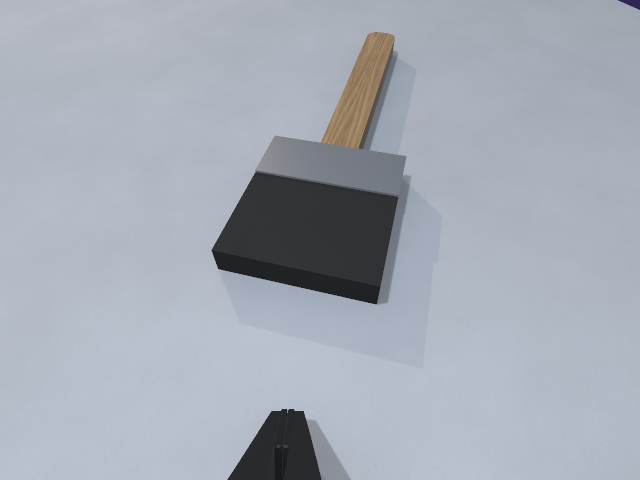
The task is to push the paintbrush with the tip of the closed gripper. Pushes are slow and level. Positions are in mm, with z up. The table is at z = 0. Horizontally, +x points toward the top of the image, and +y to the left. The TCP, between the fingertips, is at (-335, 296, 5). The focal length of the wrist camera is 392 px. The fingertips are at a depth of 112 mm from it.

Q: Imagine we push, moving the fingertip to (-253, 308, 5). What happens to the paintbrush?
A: It slides, and turns clockwise by about 10° (seen from above).
